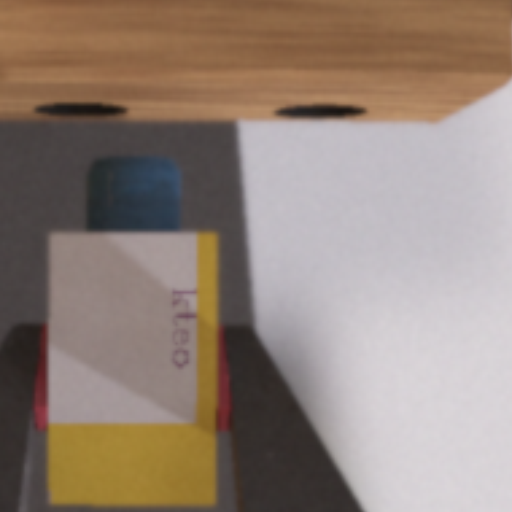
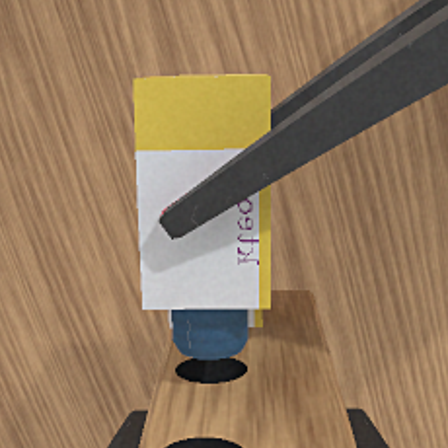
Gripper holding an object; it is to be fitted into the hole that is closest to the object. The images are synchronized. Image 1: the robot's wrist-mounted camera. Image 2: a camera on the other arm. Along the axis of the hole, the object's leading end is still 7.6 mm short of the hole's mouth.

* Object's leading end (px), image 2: (210, 347)
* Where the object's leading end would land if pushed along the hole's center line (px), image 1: (134, 109)
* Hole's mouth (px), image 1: (80, 110)
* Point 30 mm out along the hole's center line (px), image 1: (79, 313)
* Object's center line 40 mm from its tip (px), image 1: (132, 433)
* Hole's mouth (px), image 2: (211, 369)
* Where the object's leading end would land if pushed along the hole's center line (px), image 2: (211, 385)
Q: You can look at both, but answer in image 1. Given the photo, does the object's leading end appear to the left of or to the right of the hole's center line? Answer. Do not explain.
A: Right
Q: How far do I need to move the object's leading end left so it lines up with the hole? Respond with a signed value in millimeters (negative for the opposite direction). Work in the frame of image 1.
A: 7.9
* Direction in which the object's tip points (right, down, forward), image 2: [0.01, 0.94, 0.35]
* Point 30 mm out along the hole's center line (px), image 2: (207, 217)
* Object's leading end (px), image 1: (133, 160)
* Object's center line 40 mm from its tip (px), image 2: (205, 126)
